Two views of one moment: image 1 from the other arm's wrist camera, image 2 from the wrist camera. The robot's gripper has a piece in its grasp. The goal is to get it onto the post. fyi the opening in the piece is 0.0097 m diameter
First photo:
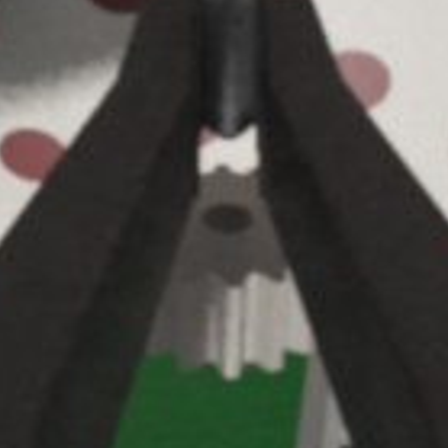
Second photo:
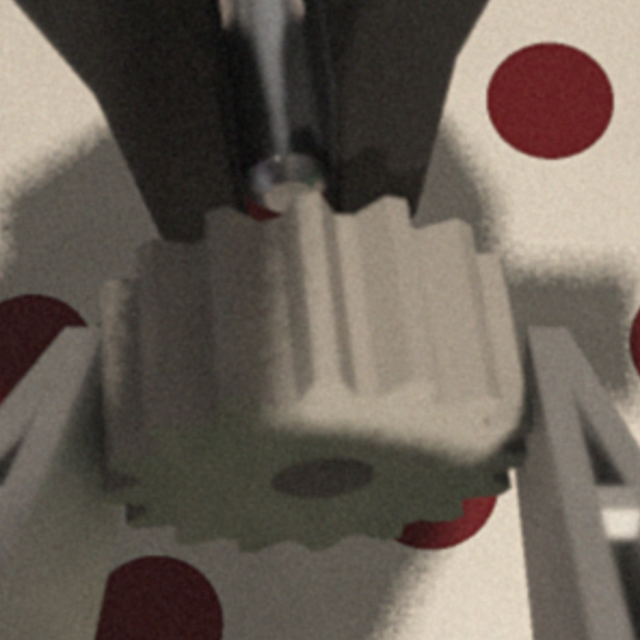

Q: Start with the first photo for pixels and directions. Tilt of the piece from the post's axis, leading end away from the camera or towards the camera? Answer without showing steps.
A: Towards
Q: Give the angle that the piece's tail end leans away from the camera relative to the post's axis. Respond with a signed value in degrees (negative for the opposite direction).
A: 2
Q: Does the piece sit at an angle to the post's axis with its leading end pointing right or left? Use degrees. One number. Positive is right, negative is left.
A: 2
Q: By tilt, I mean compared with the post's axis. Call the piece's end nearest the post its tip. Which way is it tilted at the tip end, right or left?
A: right
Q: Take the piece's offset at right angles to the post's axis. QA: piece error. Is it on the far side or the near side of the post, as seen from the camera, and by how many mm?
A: Near side, 1.9 mm
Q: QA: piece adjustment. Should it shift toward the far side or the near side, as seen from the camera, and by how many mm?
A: Far side, 1.9 mm
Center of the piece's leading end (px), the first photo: (227, 217)
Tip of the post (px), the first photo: (228, 134)
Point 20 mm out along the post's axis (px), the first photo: (228, 233)
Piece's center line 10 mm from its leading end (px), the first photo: (225, 264)
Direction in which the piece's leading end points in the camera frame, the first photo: [0.03, -0.94, -0.33]
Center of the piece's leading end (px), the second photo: (305, 313)
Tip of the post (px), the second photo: (289, 197)
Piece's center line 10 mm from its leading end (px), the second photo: (315, 404)
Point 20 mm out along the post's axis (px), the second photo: (312, 360)
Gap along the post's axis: 1.57 cm
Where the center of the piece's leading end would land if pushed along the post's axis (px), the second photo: (287, 186)
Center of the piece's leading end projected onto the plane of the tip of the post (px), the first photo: (227, 138)
